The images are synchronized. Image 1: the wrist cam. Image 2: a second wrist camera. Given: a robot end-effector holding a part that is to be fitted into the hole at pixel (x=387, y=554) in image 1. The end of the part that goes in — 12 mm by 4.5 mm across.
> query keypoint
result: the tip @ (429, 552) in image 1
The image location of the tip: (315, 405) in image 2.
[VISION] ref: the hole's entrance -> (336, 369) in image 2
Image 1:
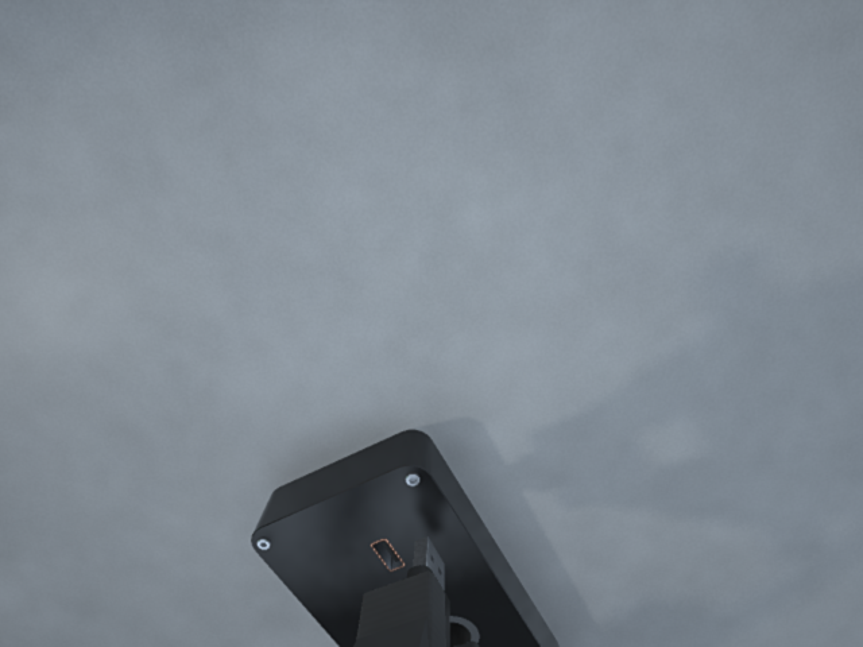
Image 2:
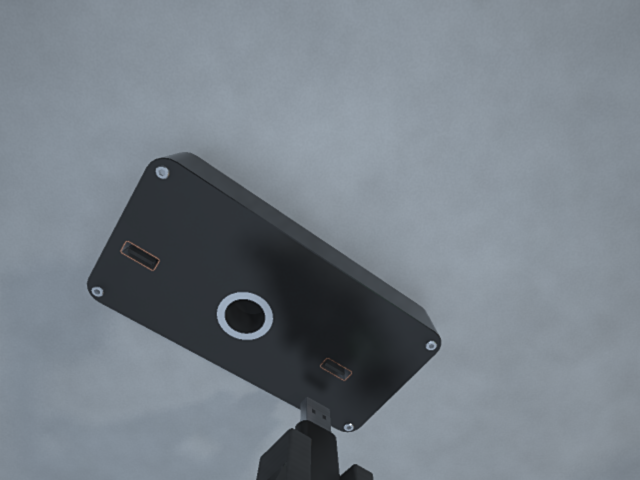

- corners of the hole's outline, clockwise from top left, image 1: (371, 544), (385, 538), (404, 565), (390, 570)
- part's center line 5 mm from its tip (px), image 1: (429, 565)
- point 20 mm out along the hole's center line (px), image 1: (381, 613)
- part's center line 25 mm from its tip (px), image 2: (316, 466)
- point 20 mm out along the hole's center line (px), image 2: (338, 409)
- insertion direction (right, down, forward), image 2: [0.00, -0.35, 0.94]
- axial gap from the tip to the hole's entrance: 6.2 mm
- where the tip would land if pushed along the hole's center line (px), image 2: (315, 394)
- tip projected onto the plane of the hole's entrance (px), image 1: (429, 536)
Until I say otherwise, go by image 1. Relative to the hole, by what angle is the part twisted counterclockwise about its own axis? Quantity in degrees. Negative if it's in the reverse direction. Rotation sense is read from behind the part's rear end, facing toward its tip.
-3
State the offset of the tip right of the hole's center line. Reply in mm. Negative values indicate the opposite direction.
13.2
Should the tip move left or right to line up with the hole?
left
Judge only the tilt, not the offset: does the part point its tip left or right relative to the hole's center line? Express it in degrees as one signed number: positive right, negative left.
2
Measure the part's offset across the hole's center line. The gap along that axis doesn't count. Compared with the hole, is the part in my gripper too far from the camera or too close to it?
It's too close to the camera.
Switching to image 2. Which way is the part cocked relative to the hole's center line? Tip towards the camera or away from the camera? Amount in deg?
towards, 1°
